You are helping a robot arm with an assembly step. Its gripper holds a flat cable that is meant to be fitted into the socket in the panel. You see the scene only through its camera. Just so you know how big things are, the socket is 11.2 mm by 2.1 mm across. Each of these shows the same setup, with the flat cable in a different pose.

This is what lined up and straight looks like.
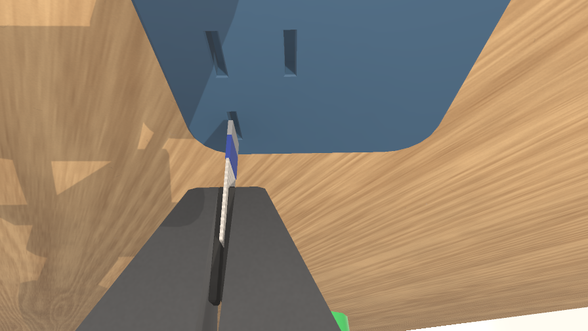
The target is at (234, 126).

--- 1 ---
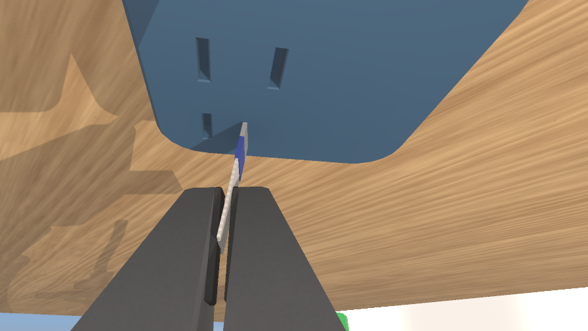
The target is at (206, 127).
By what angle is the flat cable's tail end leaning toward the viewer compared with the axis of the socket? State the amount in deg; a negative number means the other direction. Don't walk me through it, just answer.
5
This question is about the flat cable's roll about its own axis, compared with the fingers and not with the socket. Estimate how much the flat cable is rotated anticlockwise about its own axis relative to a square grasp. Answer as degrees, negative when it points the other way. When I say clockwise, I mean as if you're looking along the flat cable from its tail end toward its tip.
-6
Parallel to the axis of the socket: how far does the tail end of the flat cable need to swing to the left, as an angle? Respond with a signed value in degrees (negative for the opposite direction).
-8
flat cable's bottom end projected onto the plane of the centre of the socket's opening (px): (245, 131)

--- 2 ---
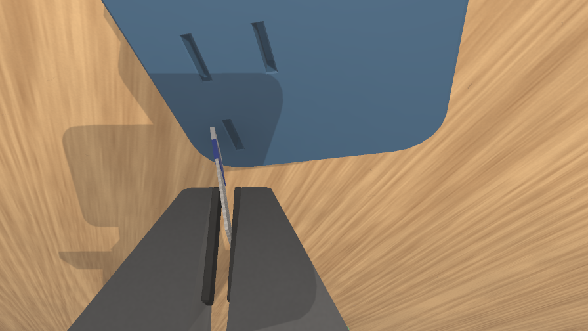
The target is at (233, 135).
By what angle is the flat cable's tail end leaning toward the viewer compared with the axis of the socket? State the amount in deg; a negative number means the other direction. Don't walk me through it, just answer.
6
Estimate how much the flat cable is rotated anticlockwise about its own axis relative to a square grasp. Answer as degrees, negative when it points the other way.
0
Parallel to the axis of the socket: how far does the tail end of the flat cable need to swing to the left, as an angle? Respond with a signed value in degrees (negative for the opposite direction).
13
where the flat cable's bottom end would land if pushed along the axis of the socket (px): (216, 137)

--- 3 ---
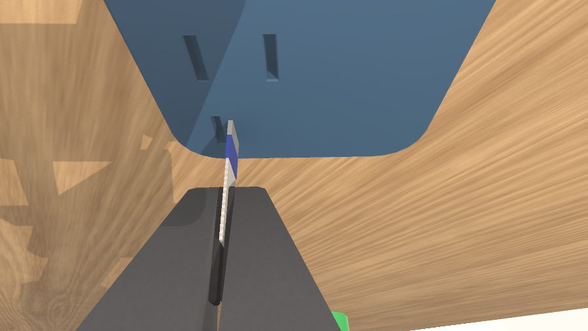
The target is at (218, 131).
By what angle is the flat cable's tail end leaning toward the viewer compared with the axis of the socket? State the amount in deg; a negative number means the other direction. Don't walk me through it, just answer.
0
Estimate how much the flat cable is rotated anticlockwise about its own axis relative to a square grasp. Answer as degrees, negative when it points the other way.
0
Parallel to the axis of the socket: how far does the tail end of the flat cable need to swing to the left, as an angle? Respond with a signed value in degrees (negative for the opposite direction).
0
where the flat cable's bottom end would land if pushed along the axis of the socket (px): (233, 132)
